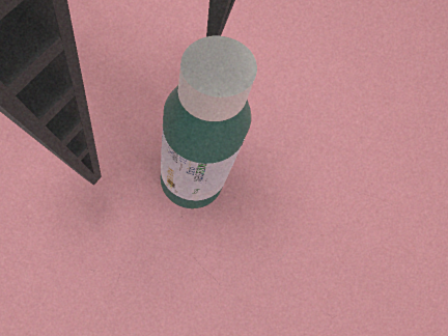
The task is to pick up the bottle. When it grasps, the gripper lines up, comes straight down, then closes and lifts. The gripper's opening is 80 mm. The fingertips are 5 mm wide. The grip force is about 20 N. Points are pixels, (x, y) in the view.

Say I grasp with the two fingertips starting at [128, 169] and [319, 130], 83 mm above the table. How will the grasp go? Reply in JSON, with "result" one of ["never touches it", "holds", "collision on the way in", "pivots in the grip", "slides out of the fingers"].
{"result": "never touches it"}
